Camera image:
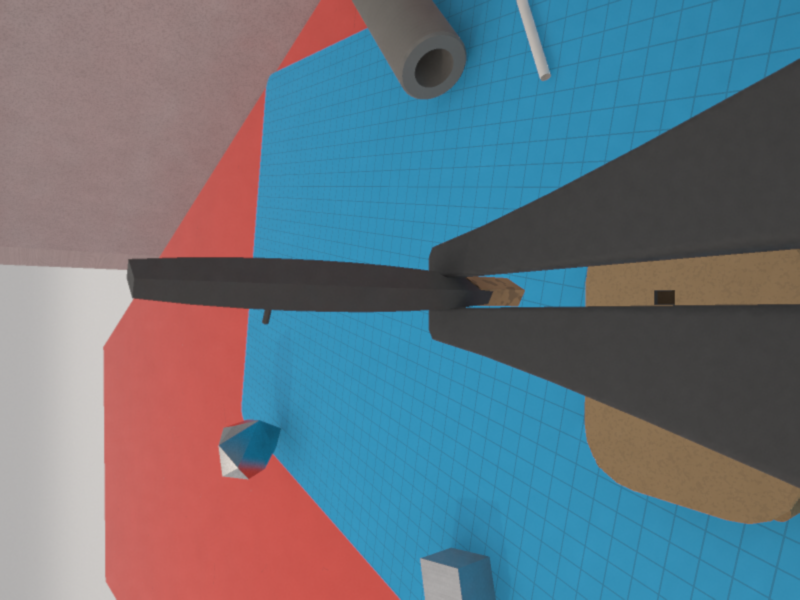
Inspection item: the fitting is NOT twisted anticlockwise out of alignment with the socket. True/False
True
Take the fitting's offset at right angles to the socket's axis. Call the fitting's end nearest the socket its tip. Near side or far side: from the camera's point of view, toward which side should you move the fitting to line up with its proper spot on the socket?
Far side
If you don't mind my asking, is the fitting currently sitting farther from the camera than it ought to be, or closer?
closer
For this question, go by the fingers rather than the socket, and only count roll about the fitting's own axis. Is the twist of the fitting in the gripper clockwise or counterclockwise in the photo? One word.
clockwise
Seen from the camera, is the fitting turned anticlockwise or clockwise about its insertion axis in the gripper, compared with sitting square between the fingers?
Clockwise
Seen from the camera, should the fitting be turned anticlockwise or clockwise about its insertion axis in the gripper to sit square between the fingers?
Anticlockwise
